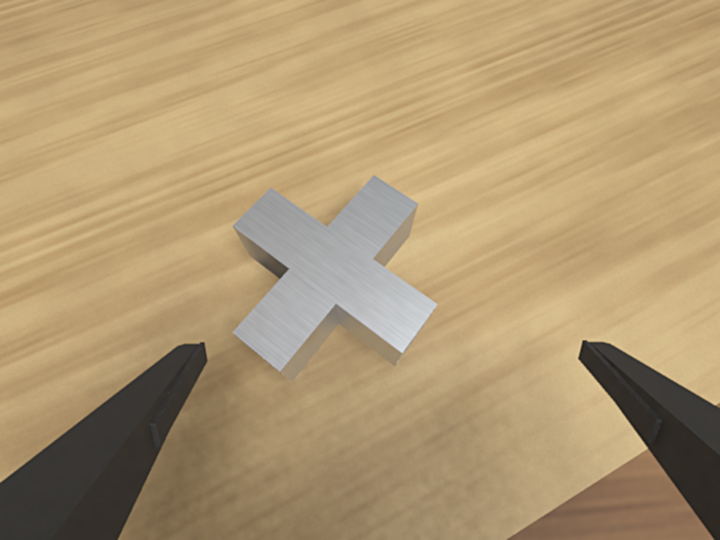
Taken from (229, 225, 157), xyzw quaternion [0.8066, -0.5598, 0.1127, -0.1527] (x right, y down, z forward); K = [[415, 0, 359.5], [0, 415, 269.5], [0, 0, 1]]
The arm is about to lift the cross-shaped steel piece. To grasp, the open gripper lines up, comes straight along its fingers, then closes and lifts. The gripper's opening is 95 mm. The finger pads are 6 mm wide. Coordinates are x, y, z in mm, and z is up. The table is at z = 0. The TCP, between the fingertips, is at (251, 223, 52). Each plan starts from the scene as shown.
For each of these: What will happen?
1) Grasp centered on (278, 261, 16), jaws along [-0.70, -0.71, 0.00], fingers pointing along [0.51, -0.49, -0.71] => It's held firmly, and lifts cleanly.
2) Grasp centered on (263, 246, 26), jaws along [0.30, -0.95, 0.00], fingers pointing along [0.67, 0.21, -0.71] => It slips out of the fingers as they lift.
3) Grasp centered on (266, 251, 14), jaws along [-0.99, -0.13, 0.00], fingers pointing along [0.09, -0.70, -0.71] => It's held firmly, and lifts cleanly.
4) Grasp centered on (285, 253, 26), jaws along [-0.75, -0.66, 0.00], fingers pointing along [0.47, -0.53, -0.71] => It slips out of the fingers as they lift.
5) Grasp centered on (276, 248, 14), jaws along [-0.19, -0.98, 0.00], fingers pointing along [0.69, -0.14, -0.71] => It's held firmly, and lifts cleanly.
